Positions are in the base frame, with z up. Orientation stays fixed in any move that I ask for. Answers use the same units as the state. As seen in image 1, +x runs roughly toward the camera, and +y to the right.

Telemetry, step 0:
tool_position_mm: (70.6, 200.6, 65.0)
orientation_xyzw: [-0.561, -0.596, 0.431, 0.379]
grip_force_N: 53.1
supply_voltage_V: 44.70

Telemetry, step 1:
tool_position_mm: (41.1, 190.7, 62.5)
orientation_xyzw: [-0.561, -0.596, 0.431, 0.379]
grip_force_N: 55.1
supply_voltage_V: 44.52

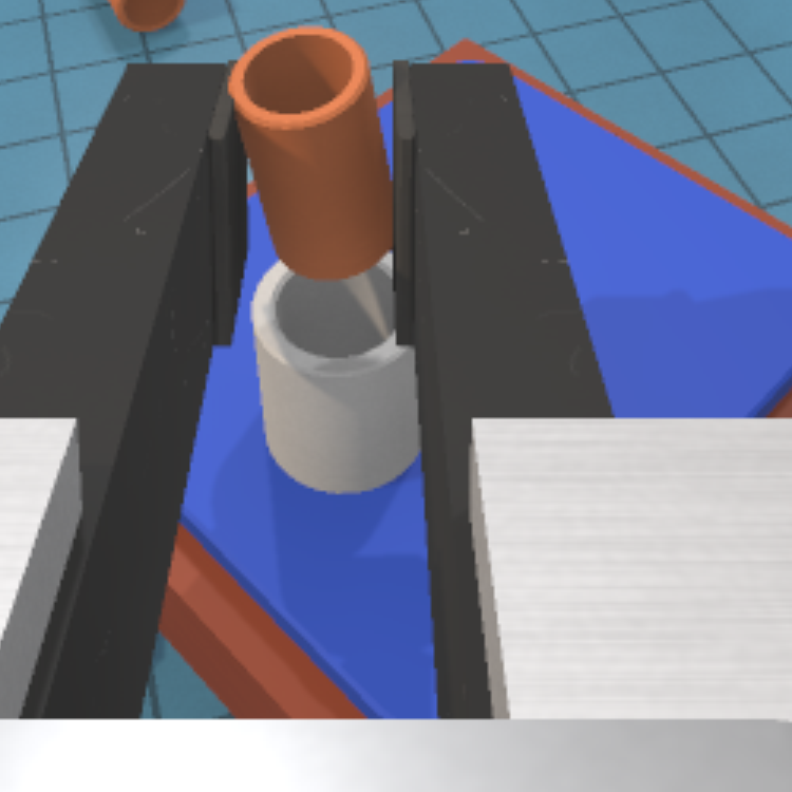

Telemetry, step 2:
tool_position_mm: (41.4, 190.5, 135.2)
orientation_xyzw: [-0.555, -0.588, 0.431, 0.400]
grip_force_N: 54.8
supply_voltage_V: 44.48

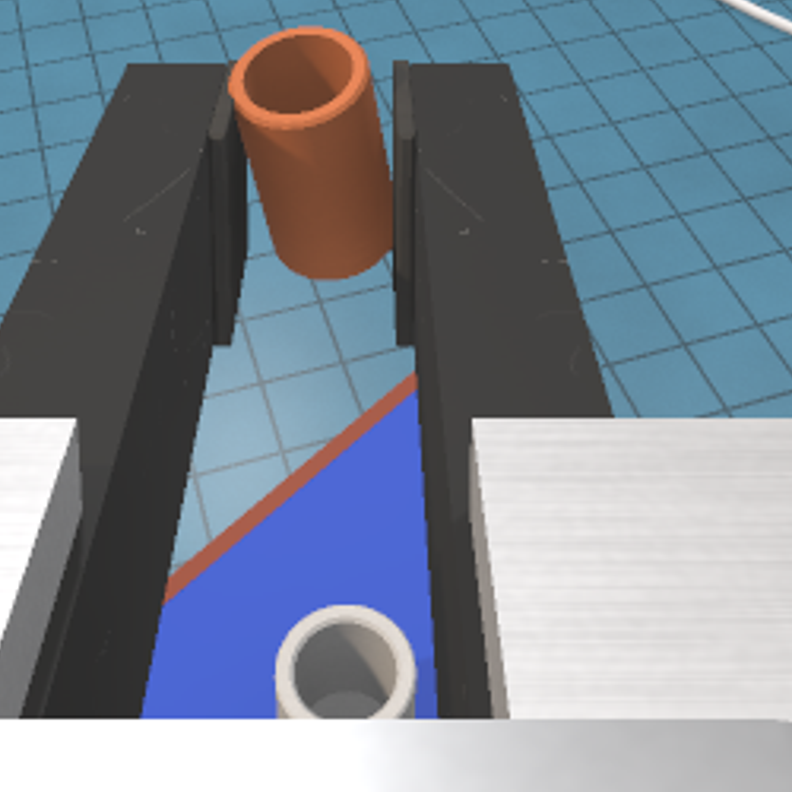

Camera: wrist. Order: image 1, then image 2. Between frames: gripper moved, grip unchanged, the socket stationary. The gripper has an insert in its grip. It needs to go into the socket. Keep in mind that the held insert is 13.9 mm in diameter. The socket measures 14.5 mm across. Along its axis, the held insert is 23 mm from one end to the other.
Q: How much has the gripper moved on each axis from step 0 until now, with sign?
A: (-29.2, -10.1, 70.2)
